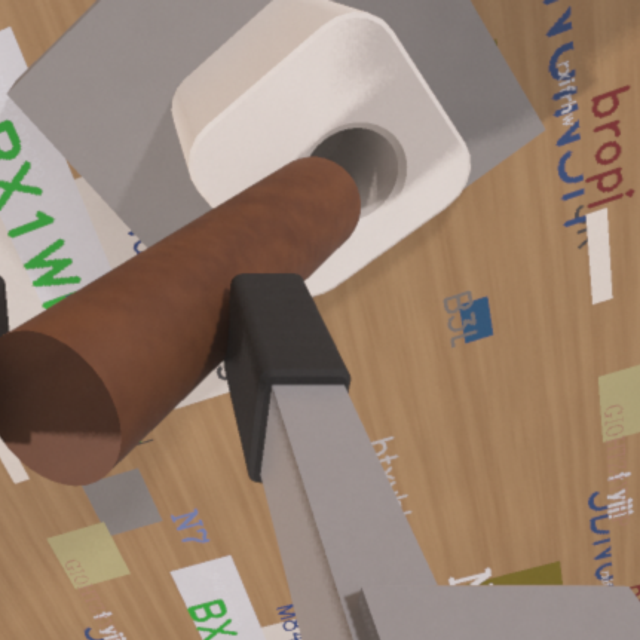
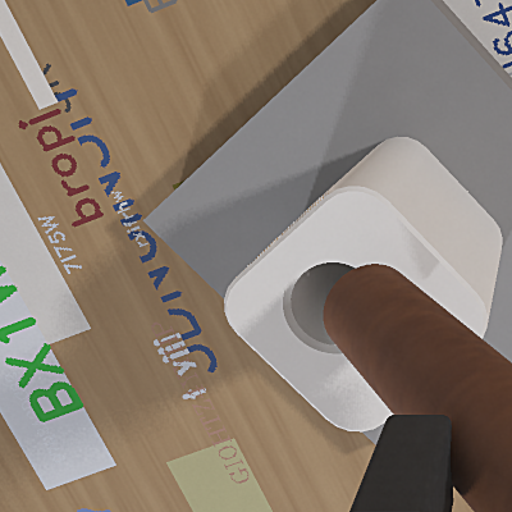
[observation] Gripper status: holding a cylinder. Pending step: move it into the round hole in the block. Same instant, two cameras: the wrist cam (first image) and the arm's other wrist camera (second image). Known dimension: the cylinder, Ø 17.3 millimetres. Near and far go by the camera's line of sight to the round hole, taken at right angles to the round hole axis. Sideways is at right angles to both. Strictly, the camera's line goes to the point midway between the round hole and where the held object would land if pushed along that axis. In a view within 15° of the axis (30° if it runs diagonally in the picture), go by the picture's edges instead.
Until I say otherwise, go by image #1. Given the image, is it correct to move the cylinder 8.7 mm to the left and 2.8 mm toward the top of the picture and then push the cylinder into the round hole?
Not yet. That move goes the wrong way. Swing the cylinder's rear end 32° to the right, pivoting on its leading end. Move the cylinder 8.7 mm to the right and 2.8 mm toward the top of the picture. Then slide it straight in.
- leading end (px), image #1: (311, 206)
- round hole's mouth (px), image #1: (351, 178)
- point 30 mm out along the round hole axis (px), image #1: (406, 235)
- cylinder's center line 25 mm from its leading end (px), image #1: (256, 249)
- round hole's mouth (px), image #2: (333, 306)
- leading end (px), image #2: (369, 308)
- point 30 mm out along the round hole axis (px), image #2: (285, 379)
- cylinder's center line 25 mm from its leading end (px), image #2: (422, 361)
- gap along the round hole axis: 7.6 mm
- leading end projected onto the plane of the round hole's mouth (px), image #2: (377, 293)
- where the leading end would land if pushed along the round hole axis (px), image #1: (302, 193)
